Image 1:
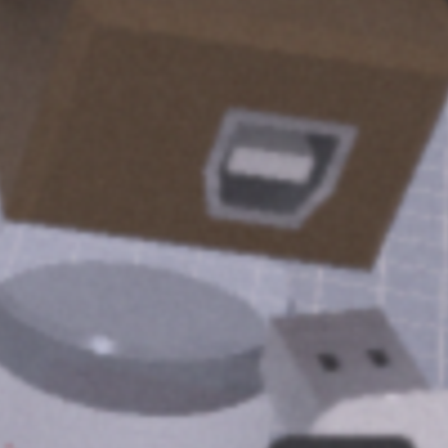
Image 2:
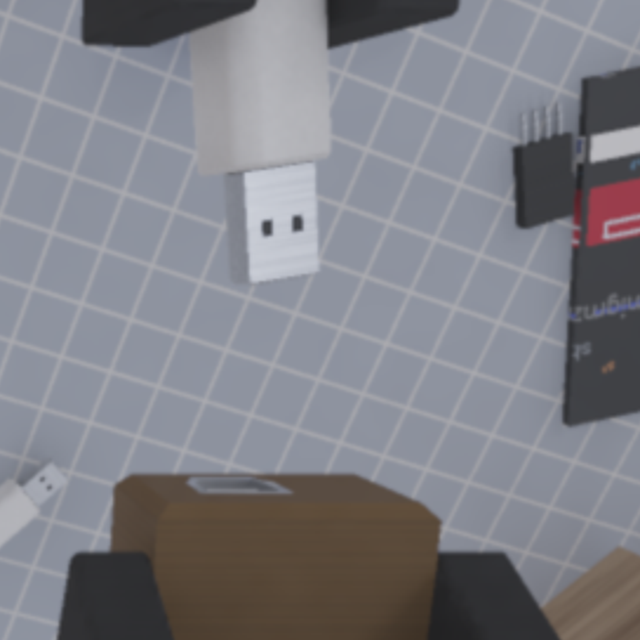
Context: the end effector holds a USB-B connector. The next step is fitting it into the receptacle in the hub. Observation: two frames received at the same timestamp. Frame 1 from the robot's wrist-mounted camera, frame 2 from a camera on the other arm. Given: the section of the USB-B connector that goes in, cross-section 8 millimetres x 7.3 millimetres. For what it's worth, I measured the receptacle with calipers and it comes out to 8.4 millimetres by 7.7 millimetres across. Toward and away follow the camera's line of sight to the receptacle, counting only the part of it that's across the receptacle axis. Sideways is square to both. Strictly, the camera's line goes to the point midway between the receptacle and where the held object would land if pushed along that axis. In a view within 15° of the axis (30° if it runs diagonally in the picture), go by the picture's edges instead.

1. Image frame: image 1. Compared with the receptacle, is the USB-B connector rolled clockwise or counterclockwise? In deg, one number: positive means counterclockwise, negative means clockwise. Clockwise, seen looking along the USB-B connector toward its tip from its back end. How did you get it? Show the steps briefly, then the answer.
Across its tip, its midline runs from (259, 356) to (368, 346)
Matched to the receptacle, that would run from (261, 349) to (365, 353)
So it's rolled about 9° counterclockwise
Answer: +9
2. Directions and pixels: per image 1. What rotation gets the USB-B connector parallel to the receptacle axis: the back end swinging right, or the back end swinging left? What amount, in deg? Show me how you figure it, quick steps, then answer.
Tip at (314, 351)
10 mm back along its center line: (367, 442)
If it were straight, that would be at (345, 442)
The difference has a component of 20.2 px right
At about 15.46 px/mm, that's 20.2 / 15.46 = 1.3 mm
Its back end leans asin(1.3 / 10) = 7° that way, so its tip points left
Answer: left, 7°
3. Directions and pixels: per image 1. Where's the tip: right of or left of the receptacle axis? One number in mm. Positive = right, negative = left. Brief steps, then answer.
Tip at (314, 351), receptacle at (272, 170)
Gap along the axis ≈ 23.4 mm
Pushed straight in, it lands at (249, 166)
Its miss has a component of 20.4 px left
Scale that way ≈ 13.37 px/mm
Offset = 20.4 / 13.37 = 1.5 mm
Answer: -1.5
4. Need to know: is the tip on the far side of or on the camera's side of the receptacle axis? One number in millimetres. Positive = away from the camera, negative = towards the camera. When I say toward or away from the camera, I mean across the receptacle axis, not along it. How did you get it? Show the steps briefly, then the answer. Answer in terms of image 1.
Image 1: tip at (314, 351), receptacle at (272, 170)
Image 2: tip at (268, 278), receptacle at (233, 485)
Let g be the gap along the axis, d the offset away from image 1's camera, and s the offset to the right in image 1
s ≈ -1.5 mm
In image 1 it looks 12.9 mm out along the axis: 0.59 g + 0.81 d + 0.01 s = 12.9
In image 2 it looks 23.2 mm out along the axis: 0.98 g + 0.11 d - 0.14 s = 23.2
Solving: g = 23.6 mm, d = -1.2 mm
Answer: -1.2
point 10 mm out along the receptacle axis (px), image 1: (299, 244)
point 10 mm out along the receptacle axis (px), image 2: (240, 399)
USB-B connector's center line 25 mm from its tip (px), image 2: (256, 40)
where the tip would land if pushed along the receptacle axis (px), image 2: (249, 485)
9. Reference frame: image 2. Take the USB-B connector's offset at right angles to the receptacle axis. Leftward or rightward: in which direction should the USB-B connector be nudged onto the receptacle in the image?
Leftward
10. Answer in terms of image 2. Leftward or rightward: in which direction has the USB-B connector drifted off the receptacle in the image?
Rightward
